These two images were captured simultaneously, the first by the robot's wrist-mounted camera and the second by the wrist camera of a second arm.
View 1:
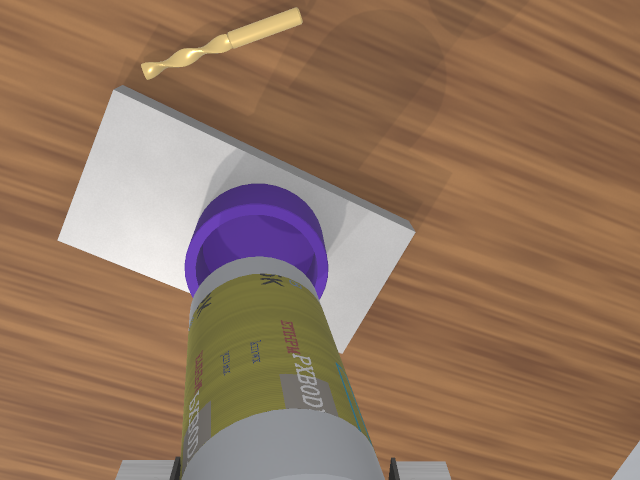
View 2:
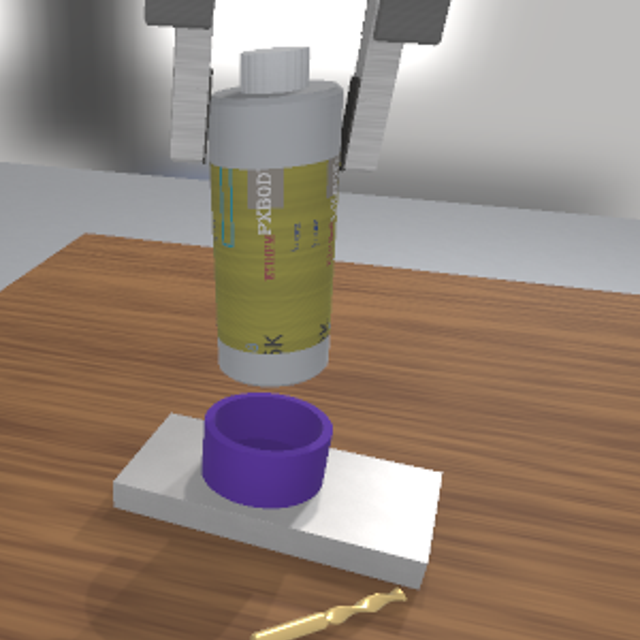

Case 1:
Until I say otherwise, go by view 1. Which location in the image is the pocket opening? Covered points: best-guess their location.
(257, 271)
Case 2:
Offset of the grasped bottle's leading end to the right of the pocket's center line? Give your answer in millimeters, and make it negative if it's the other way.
0.5
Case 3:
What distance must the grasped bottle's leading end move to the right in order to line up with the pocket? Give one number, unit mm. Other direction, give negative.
-0.5
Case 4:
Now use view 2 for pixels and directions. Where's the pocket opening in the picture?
(268, 421)
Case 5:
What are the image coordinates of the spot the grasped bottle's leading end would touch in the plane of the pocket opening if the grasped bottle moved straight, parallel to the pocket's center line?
(266, 417)
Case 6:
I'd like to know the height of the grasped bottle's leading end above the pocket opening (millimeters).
28.2
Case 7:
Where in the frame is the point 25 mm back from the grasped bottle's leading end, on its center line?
(273, 311)
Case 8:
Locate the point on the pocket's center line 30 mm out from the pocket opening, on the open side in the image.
(275, 364)
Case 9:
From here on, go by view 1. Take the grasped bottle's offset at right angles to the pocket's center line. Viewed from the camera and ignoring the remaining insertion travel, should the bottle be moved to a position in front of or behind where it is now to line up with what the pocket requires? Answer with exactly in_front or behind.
in_front
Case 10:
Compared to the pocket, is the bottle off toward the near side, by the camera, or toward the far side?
Toward the far side, 4.2 mm.
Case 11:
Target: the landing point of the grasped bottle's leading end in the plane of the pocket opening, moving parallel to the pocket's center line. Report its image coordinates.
(257, 280)
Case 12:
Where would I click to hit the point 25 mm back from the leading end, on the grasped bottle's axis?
(261, 349)
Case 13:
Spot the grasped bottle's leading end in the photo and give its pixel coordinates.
(255, 312)
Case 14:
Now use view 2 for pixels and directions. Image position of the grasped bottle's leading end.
(272, 364)
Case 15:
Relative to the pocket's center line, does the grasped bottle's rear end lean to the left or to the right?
Left
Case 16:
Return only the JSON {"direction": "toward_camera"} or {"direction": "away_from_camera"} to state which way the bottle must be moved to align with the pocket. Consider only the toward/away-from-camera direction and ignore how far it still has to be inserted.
{"direction": "toward_camera"}
